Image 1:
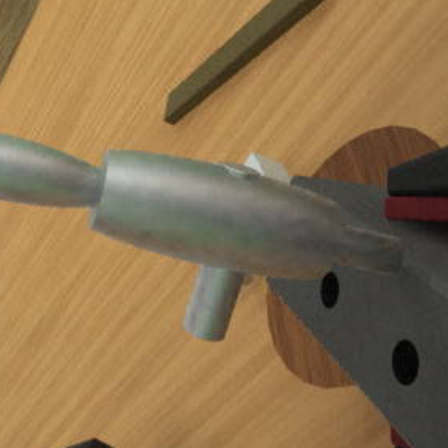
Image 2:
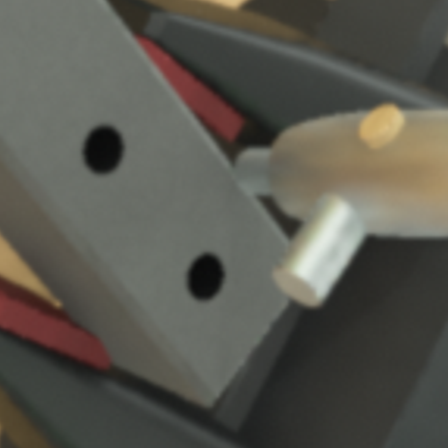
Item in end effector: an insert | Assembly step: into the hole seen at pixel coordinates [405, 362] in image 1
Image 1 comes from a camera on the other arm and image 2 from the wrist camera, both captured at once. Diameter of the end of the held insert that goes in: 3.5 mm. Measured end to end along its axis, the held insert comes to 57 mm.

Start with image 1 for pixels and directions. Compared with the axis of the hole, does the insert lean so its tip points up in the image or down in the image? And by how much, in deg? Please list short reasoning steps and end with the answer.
Tip at (394, 256)
30 mm back along its center line: (69, 182)
If it were straight, that would be at (65, 222)
The difference has a component of 42.5 px up in the image
At about 11.69 px/mm, that's 42.5 / 11.69 = 3.6 mm
Its rear end leans asin(3.6 / 30) = 7° that way, so its tip points down in the image
=> down, 7°
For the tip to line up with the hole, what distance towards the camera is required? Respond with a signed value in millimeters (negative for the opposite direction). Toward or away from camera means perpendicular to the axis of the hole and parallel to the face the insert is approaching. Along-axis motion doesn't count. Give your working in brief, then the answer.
Image 1: tip at (394, 256), hole at (405, 362)
Image 2: tip at (249, 171), hole at (205, 277)
Let g be the gap along the axis, d the offset away from image 1's camera, and s the offset downward in image 1
s ≈ -9.2 mm
In image 1 it looks 0.8 mm out along the axis: 0.83 g + 0.55 d + 0.04 s = 0.8
In image 2 it looks 1.0 mm out along the axis: 0.63 g - 0.78 d - 0.05 s = 1.0
Solving: g = 1.2 mm, d = 0.3 mm
=> 0.3
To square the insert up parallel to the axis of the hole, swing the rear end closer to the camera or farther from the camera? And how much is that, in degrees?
closer, 4°
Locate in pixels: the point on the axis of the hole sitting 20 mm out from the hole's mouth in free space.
(187, 344)
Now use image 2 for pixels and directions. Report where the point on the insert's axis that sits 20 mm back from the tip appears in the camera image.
(423, 172)
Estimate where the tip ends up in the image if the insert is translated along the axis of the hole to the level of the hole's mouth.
(240, 169)
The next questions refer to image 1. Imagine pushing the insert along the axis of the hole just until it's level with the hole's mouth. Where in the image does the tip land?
(406, 258)
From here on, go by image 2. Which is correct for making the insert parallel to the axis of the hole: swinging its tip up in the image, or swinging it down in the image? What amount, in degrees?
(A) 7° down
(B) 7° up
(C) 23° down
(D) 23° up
B
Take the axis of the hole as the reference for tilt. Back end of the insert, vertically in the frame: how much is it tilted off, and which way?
7°, up
